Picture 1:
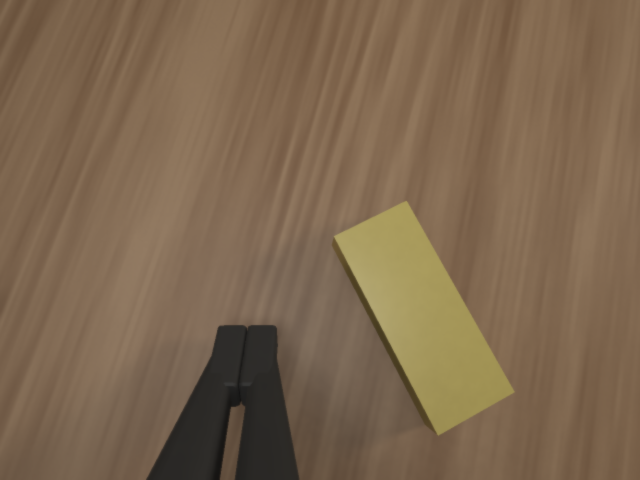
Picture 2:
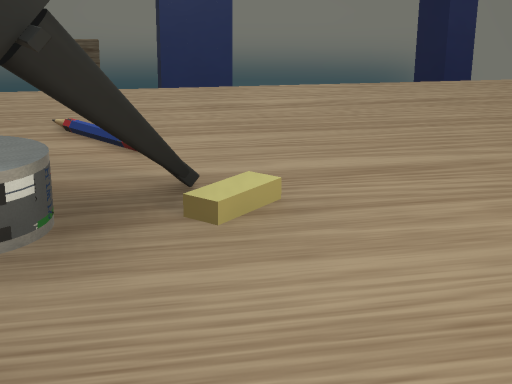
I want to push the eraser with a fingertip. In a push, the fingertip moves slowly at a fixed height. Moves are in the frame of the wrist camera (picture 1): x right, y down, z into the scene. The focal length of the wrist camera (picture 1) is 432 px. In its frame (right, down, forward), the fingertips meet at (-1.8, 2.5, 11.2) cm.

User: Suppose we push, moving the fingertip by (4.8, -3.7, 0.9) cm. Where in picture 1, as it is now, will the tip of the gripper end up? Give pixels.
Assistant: (426, 196)

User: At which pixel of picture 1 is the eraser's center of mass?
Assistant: (415, 312)

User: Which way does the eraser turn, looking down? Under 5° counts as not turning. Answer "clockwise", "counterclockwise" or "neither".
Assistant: clockwise

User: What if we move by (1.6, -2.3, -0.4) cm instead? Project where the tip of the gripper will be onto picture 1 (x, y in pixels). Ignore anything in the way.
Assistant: (309, 245)
